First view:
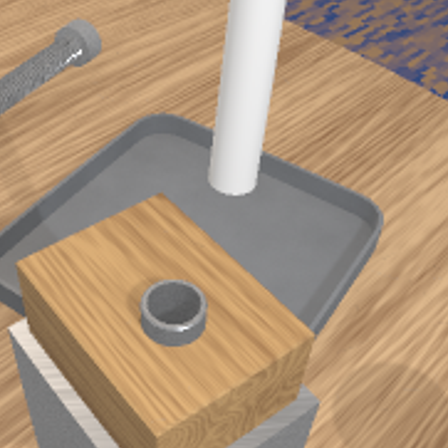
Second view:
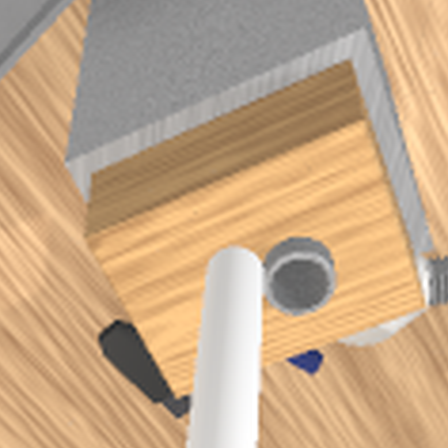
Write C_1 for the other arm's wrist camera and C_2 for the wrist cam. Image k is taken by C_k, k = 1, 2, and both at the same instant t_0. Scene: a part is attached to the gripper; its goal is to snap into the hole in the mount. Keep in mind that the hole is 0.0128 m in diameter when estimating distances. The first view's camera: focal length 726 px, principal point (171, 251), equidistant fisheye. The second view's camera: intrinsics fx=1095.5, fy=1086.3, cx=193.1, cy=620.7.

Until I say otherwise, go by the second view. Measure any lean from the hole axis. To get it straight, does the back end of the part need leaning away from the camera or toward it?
Away from the camera
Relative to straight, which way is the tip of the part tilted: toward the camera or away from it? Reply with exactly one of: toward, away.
away
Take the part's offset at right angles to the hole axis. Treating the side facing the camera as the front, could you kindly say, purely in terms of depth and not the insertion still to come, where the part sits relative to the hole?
In front of it
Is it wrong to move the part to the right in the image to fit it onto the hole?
No
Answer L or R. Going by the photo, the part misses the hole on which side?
L
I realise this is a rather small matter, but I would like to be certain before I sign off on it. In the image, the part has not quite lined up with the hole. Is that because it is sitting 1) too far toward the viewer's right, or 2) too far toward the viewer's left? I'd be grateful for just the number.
2
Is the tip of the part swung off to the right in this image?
Yes.
